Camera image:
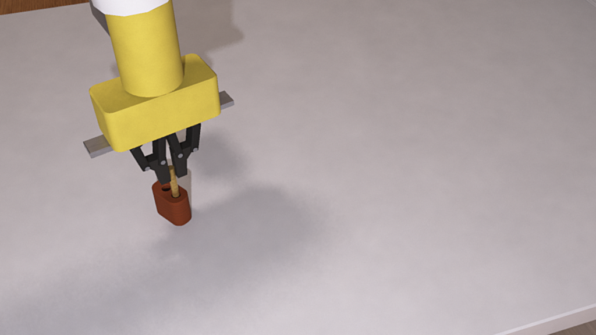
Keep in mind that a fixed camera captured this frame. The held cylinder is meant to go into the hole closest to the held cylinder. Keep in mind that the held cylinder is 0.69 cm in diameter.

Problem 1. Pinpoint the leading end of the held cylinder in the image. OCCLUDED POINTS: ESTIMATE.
(175, 194)
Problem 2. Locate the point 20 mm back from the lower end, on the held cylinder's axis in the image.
(173, 180)
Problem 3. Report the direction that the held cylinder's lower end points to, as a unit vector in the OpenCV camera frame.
[0.00, 0.73, 0.69]
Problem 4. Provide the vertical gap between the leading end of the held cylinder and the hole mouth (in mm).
0.2
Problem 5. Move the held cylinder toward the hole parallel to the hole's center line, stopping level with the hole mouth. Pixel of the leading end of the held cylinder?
(175, 194)
